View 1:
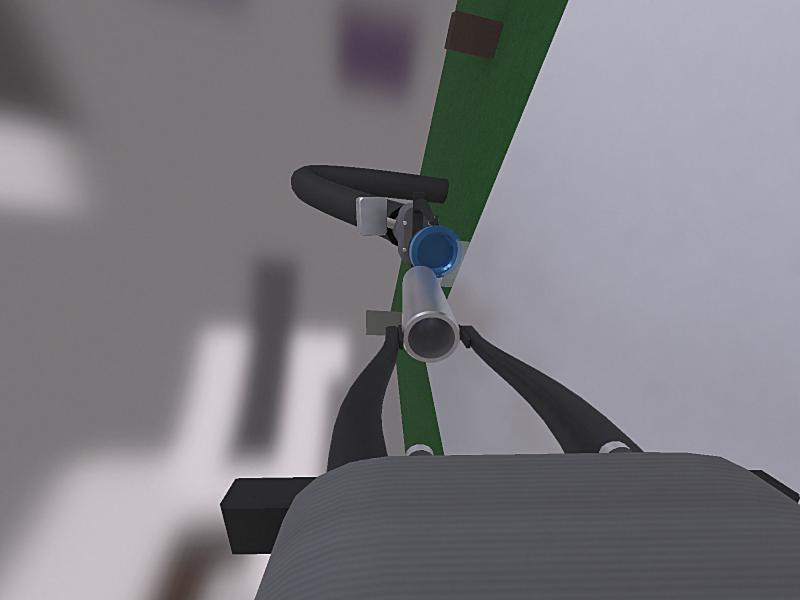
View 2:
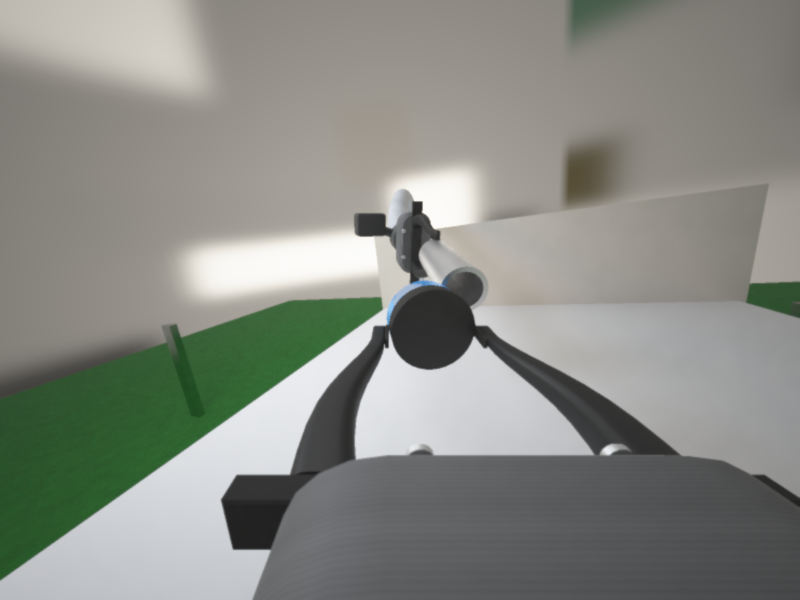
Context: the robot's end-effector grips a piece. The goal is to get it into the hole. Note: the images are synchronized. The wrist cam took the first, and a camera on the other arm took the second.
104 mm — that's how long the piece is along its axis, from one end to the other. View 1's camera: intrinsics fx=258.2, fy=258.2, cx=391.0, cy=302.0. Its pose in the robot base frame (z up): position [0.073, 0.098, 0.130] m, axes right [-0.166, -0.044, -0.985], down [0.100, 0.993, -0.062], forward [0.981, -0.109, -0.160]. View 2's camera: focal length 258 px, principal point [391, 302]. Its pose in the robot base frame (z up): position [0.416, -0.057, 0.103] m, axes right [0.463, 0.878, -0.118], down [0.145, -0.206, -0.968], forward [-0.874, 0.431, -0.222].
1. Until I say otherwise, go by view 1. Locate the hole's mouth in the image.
[437, 252]
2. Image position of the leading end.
[419, 282]
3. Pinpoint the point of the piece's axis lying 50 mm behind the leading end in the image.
[423, 302]
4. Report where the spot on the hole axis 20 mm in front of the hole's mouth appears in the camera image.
[443, 254]
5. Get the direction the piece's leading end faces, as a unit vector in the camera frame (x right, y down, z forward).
[0.04, -0.35, 0.93]
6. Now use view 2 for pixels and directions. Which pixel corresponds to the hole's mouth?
[423, 317]
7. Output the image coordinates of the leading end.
[464, 290]
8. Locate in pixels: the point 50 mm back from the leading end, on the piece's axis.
[446, 269]
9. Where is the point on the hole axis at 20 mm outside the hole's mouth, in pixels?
[416, 307]
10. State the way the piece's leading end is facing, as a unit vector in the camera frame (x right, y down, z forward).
[0.03, 0.39, -0.92]
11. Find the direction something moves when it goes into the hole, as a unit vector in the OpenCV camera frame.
[0.12, 0.27, -0.96]
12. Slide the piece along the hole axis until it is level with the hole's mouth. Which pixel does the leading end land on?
[465, 291]
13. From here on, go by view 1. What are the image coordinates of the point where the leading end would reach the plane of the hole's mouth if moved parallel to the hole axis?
[419, 281]
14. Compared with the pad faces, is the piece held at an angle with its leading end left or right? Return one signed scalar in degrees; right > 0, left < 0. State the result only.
3
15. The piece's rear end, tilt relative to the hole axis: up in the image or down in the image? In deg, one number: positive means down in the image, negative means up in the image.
5
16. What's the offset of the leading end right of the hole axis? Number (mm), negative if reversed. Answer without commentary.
-15.2
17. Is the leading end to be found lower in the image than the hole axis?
Yes
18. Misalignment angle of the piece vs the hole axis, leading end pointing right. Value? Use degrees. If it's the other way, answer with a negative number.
7
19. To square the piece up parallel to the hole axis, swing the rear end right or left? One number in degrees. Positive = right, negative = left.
7
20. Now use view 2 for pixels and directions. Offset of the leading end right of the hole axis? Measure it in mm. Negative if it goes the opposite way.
26.1
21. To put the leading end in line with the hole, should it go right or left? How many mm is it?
Left, 26.1 mm
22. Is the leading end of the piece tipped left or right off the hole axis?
Left
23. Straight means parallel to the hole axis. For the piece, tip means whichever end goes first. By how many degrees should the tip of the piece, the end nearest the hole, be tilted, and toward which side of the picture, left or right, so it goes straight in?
5° to the right
